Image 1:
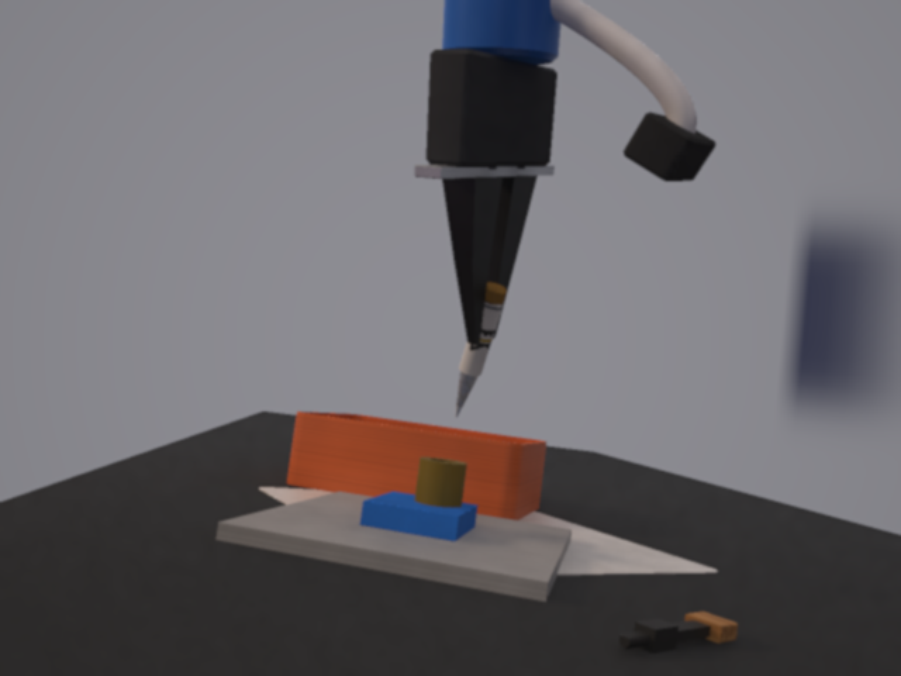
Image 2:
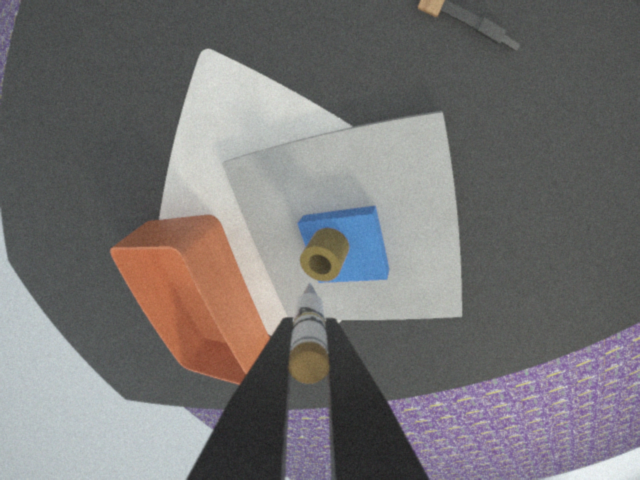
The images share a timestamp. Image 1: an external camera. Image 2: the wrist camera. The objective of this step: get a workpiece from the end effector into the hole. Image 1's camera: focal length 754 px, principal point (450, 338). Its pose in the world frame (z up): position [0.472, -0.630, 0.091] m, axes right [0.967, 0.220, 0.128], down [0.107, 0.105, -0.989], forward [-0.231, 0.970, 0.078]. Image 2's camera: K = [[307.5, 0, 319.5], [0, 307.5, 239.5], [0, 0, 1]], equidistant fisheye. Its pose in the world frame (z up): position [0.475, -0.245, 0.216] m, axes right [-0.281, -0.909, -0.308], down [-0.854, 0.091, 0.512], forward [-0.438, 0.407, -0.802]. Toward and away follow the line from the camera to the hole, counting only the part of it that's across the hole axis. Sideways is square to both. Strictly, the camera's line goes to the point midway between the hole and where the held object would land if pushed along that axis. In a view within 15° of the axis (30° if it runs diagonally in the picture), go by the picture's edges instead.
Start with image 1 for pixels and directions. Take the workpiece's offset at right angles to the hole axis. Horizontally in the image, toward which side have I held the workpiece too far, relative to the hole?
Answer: The right.
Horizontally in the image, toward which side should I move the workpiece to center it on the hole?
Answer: The left.
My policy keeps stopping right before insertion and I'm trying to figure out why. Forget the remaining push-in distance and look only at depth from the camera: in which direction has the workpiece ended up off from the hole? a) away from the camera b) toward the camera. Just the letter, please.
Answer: b
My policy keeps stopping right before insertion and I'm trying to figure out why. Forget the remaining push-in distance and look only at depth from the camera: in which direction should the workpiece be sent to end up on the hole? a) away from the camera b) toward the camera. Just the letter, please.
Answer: a
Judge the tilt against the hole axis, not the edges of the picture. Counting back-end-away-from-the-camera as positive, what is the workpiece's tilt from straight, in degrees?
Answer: -27 degrees
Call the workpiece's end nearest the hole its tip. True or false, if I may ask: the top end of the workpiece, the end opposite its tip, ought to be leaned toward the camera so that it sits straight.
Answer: False
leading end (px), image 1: (456, 416)
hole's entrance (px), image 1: (443, 460)
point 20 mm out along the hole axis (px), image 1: (447, 429)
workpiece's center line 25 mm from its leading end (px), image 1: (466, 382)
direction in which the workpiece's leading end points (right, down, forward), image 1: [-0.26, 0.89, 0.38]
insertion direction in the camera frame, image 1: [-0.13, 0.99, -0.08]
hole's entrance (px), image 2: (319, 264)
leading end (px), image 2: (309, 283)
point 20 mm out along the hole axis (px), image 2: (310, 282)
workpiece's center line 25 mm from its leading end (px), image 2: (309, 299)
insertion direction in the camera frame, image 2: [0.31, -0.51, 0.80]
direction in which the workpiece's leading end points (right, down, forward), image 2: [-0.03, -0.21, 0.98]
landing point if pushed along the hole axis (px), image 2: (323, 257)
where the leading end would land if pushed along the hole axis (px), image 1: (450, 462)
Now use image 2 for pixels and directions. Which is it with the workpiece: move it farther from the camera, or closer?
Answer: Move it farther from the camera, 7.3 mm.
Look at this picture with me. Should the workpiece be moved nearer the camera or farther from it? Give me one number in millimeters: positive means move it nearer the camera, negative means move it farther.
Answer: -7.3 mm
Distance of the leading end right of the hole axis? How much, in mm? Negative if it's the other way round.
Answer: 0.2
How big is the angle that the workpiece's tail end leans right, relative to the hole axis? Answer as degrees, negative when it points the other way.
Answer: 9
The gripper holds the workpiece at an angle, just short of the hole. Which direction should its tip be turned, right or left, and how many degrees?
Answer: Right, 9 degrees
